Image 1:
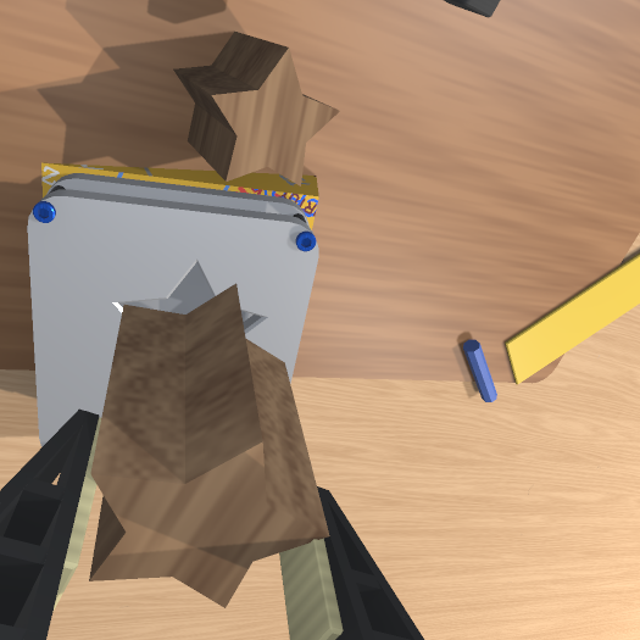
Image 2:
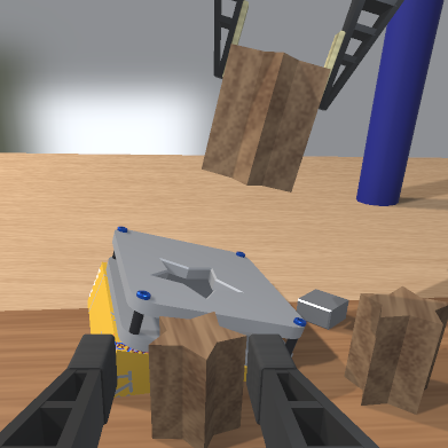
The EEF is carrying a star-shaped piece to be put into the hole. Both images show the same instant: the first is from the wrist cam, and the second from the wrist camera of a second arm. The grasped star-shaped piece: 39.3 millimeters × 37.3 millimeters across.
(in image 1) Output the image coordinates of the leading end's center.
[196, 356]

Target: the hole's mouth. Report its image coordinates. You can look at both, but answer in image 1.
[189, 331]

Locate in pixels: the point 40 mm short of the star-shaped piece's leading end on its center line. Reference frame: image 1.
[200, 497]

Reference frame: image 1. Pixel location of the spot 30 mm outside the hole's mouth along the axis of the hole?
[185, 384]

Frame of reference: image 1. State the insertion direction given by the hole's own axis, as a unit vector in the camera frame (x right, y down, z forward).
[-0.06, -0.49, 0.87]

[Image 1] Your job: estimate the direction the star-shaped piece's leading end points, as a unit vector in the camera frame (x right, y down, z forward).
[-0.09, -0.51, 0.85]

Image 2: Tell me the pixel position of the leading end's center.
[246, 179]

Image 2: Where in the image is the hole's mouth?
[194, 277]

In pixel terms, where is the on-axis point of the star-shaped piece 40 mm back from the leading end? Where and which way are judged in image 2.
[274, 77]

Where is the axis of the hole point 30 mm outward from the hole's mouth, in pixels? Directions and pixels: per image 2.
[210, 224]

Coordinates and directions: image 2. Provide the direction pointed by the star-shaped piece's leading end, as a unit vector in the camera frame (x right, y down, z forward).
[-0.23, 0.88, 0.43]

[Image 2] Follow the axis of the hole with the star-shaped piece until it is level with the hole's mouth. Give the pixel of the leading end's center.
[206, 301]

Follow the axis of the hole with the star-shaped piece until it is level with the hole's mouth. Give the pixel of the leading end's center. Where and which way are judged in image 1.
[200, 251]

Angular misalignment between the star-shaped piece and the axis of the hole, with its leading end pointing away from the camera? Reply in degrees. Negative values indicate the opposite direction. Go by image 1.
-1

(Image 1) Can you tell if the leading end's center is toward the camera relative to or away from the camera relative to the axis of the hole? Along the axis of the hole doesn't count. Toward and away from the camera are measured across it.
toward

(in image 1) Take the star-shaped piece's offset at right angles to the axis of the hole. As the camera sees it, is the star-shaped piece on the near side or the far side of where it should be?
the near side

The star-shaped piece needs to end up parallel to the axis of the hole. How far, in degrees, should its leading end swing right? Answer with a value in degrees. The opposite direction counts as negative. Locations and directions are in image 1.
2

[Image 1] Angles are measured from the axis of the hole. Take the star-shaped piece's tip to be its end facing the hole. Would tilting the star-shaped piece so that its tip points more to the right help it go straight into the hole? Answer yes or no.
yes

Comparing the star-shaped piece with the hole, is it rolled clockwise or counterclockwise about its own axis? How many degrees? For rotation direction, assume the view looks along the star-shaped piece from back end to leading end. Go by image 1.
clockwise, 19°

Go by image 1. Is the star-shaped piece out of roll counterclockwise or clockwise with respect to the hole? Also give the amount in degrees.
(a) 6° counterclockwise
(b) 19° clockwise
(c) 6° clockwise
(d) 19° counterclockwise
b

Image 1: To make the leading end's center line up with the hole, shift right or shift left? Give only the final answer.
left
